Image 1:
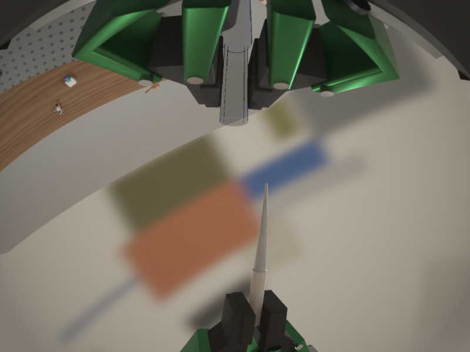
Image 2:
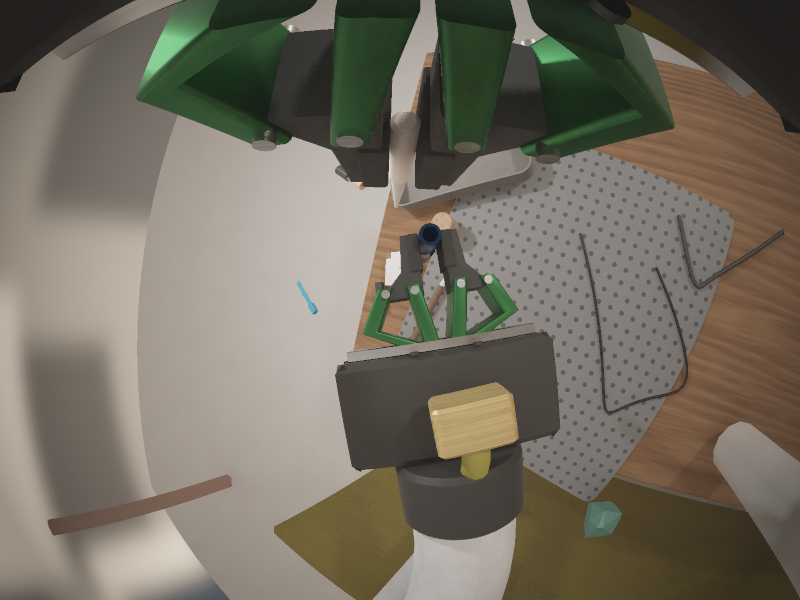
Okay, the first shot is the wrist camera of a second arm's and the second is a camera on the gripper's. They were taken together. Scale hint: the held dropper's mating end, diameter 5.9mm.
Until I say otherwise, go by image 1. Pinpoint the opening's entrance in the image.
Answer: (233, 121)

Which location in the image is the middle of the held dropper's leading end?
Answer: (266, 183)

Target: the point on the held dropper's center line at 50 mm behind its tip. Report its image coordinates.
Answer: (257, 286)

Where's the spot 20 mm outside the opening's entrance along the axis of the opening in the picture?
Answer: (232, 170)

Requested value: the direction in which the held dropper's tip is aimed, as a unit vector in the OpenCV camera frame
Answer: [0.06, -1.00, 0.08]

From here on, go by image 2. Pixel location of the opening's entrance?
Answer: (430, 234)

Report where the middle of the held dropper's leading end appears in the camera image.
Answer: (396, 207)

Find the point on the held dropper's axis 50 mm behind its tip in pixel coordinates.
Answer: (400, 163)

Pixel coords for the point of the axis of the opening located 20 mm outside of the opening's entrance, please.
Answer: (434, 226)

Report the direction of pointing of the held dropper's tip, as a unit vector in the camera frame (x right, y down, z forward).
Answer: [-0.04, -0.02, 1.00]

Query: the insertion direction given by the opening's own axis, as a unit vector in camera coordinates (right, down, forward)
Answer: [0.00, -0.02, 1.00]

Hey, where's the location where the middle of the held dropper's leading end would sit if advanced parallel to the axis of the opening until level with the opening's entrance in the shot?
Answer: (396, 219)

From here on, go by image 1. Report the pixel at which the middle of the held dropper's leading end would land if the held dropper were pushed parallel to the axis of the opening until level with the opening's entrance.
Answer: (266, 131)

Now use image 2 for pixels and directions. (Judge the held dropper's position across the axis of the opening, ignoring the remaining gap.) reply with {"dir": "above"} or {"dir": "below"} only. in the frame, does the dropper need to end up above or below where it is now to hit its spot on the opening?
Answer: {"dir": "below"}

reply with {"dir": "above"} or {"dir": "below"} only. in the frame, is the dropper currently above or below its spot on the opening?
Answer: {"dir": "above"}

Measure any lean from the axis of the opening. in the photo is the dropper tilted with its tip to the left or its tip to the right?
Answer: left

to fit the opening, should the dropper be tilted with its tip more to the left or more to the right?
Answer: right

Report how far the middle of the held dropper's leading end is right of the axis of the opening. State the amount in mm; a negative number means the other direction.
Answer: -17.2

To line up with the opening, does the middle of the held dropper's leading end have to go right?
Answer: Yes

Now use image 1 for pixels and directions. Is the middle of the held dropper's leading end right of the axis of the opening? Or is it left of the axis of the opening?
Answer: Right

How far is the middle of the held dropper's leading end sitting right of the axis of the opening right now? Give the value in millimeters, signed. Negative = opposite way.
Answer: 14.4
